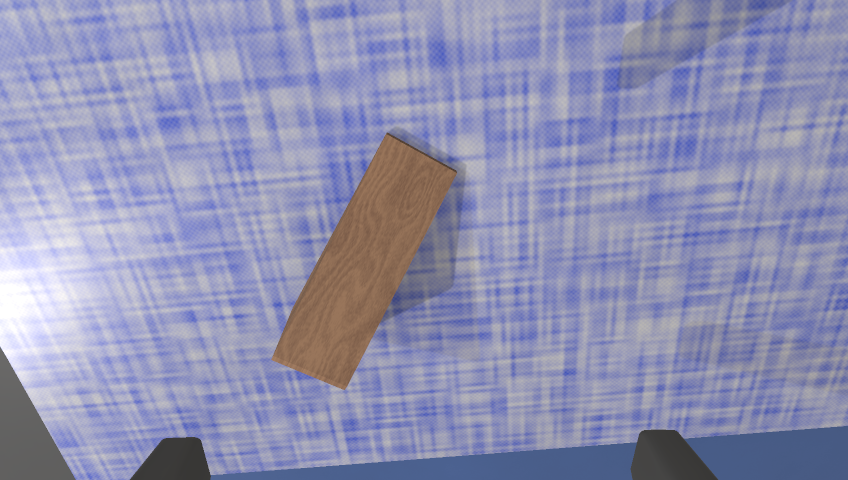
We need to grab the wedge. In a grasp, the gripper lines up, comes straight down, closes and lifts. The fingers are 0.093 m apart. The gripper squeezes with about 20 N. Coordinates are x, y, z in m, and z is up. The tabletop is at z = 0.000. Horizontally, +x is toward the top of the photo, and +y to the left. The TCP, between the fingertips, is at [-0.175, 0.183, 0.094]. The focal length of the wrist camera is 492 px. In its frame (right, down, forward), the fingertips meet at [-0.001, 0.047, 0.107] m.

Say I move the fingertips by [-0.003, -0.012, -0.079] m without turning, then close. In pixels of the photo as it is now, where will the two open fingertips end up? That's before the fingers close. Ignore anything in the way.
[325, 283] and [579, 280]

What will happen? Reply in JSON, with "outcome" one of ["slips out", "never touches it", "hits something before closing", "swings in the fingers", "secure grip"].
{"outcome": "hits something before closing"}

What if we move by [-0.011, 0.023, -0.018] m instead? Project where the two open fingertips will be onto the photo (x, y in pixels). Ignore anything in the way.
[153, 432] and [511, 427]

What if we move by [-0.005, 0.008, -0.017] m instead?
[203, 418] and [572, 412]

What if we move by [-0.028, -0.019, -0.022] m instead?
[322, 465] and [651, 460]
